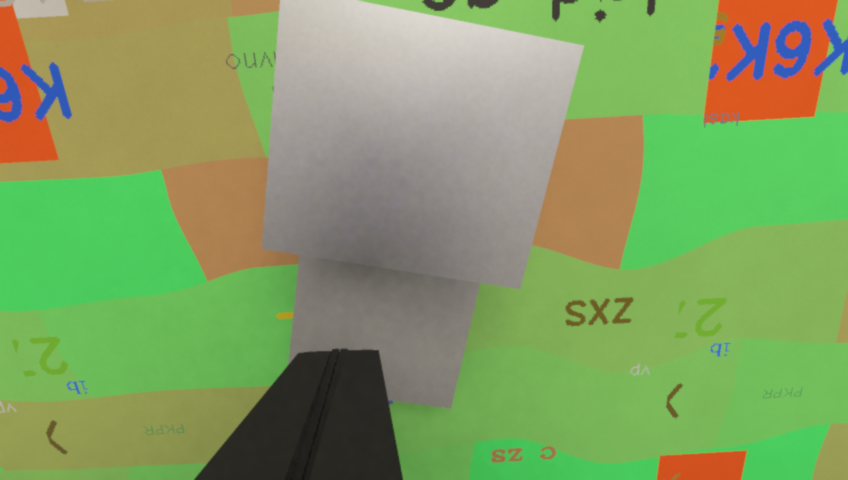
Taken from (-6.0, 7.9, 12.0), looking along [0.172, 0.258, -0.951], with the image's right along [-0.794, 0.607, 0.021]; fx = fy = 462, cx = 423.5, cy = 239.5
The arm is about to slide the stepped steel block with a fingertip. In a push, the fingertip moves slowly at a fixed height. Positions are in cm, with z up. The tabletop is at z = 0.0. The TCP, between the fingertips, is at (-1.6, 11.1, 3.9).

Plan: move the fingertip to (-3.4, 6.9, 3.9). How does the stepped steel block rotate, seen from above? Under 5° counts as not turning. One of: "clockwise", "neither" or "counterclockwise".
clockwise

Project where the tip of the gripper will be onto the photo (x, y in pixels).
(258, 138)

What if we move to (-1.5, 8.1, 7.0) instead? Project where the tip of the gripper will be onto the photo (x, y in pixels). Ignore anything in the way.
(131, 340)

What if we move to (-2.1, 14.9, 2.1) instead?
(462, 414)

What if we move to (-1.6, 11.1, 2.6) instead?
(349, 330)

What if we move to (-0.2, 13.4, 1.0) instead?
(368, 387)

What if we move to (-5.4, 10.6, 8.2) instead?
(539, 367)

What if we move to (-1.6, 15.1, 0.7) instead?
(446, 393)
